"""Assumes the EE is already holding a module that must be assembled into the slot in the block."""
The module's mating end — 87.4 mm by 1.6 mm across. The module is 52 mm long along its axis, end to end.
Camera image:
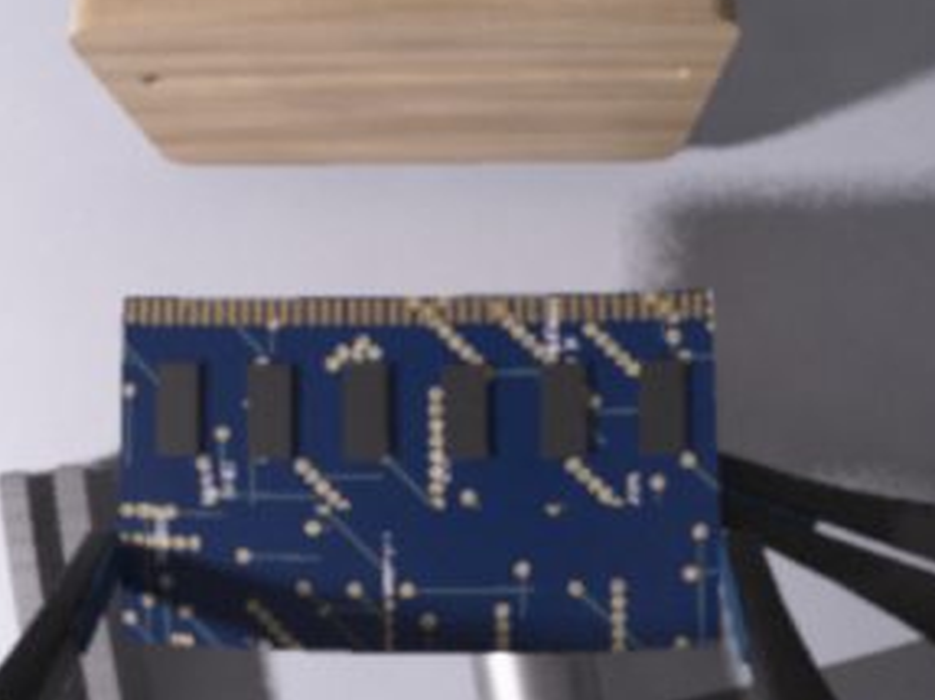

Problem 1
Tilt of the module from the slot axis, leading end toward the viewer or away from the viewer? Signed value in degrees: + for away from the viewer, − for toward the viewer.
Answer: -4
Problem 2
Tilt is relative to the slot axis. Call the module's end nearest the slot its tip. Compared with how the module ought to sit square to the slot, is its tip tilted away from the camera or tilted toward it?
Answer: Toward it
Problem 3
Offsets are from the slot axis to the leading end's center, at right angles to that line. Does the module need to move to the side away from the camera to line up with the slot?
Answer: Yes
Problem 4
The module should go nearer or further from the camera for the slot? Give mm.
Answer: Further, 5.2 mm.
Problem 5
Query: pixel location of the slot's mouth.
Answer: [409, 76]
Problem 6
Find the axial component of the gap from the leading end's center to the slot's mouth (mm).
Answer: 37.1
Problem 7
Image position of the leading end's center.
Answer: [409, 296]
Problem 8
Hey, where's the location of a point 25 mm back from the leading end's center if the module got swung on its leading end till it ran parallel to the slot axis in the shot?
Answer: [409, 469]
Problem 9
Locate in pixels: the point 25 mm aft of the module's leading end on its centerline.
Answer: [410, 469]
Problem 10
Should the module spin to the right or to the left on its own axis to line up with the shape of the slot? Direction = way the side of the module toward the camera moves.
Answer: right
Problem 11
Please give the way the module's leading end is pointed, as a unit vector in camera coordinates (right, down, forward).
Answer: [-0.02, -0.97, 0.24]
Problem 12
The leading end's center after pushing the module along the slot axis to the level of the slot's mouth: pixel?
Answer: [412, 62]
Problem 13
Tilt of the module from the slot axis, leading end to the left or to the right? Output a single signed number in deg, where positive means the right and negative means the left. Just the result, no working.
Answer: 0
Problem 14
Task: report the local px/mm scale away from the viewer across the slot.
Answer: 2.5
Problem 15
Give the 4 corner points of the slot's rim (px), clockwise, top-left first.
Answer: [150, 78], [677, 71], [674, 77], [154, 84]
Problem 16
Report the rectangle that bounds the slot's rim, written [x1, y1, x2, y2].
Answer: [150, 71, 677, 84]
